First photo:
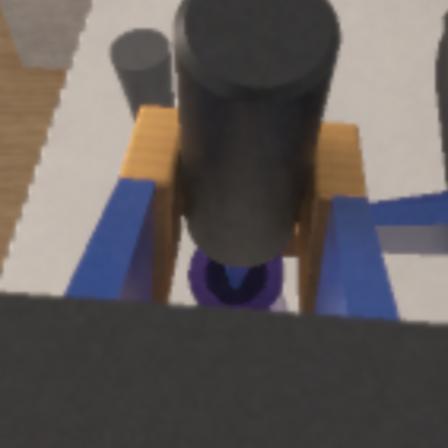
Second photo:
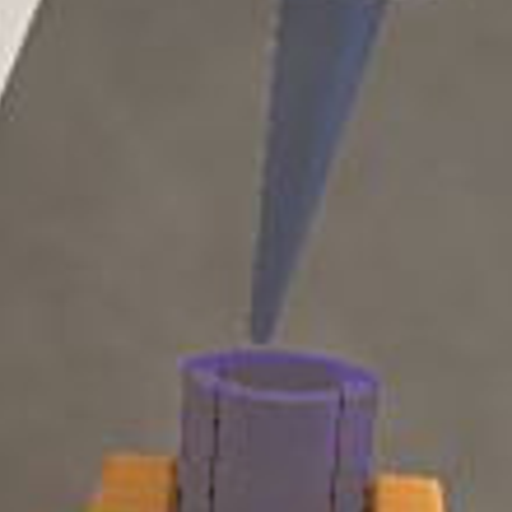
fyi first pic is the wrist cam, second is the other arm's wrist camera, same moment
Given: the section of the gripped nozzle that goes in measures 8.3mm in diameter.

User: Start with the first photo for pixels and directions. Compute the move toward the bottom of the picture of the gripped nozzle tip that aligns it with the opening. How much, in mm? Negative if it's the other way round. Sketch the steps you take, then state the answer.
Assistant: Tip at [235, 283], opening at [236, 273]
Gap along the axis ≈ 2.7 mm
Pushed straight in, it lands at [236, 286]
Its miss has a component of 13.2 px toward the bottom of the picture
Scale that way ≈ 6.14 px/mm
Offset = 13.2 / 6.14 = 2.1 mm
So: -2.1
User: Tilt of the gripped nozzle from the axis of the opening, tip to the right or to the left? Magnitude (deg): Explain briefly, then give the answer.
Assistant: Tip at [235, 283]
50 mm back along its center line: [248, 139]
If it were straight, that would be at [222, 197]
The difference has a component of 23.9 px to the right
At about 9.32 px/mm, that's 23.9 / 9.32 = 2.6 mm
Its rear end leans asin(2.6 / 50) = 3° that way, so its tip points to the left
So: left, 3°
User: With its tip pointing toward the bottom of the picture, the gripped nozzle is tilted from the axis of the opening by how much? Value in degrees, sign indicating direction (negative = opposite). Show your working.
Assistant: Tip at [235, 283]
50 mm back along its center line: [248, 139]
If it were straight, that would be at [222, 197]
The difference has a component of 59.8 px toward the top of the picture
At about 8.86 px/mm, that's 59.8 / 8.86 = 6.7 mm
Its rear end leans asin(6.7 / 50) = 8° that way, so its tip points toward the bottom of the picture
So: +8
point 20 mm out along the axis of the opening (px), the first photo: [232, 246]
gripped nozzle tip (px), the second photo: [258, 340]
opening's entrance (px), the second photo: [282, 375]
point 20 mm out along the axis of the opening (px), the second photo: [302, 122]
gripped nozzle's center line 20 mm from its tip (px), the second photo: [311, 90]
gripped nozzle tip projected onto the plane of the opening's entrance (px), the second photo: [255, 372]
